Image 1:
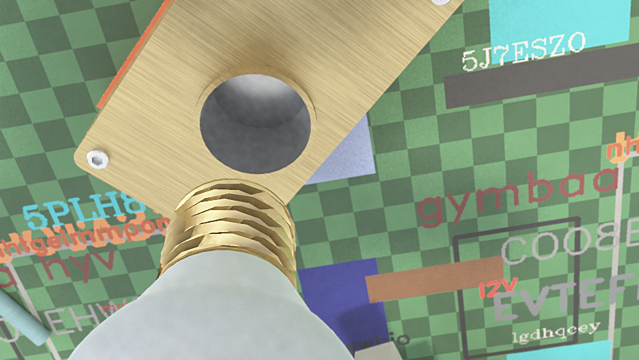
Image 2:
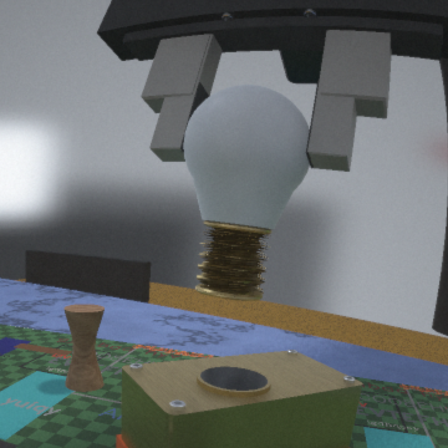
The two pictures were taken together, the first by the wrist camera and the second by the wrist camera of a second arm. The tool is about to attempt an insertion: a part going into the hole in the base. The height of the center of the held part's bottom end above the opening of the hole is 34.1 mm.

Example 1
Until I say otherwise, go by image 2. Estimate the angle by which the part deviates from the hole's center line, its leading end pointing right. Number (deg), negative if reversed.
-2.4
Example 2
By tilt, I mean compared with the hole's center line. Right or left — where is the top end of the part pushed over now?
It is pushed over to the right.
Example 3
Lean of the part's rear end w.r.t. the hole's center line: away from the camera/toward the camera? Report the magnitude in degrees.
Away, 1.0°
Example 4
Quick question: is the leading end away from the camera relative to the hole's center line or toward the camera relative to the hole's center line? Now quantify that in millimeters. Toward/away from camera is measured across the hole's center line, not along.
Toward, 5.2 mm
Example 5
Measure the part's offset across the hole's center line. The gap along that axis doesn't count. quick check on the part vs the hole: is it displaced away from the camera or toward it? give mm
toward the camera, 5.2 mm
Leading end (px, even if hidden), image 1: [232, 229]
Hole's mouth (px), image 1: [255, 126]
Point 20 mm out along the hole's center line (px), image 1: [250, 167]
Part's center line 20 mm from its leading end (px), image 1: [226, 290]
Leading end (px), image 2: [228, 294]
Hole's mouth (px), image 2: [234, 377]
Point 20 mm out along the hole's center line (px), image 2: [239, 329]
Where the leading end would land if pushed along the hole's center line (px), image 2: [220, 381]
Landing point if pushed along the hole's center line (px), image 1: [244, 150]
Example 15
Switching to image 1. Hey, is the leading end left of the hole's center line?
Yes
